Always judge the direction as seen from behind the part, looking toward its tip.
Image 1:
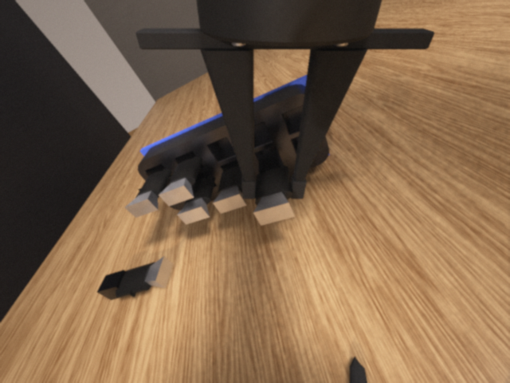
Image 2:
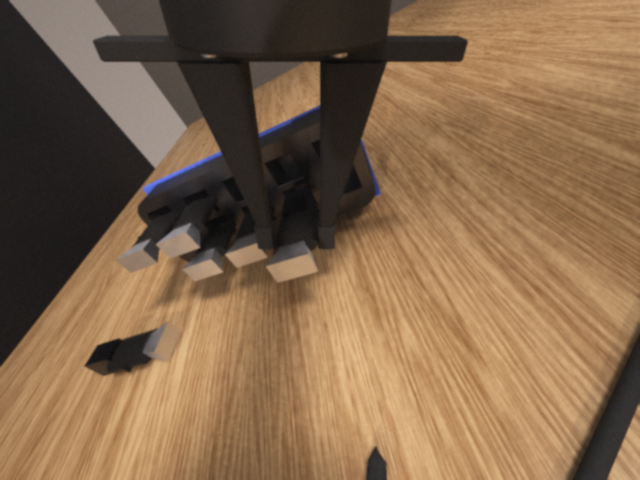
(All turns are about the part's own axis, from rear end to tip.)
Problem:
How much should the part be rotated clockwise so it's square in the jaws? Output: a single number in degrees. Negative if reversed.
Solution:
23

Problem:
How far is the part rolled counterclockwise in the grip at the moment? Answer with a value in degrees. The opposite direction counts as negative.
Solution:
23
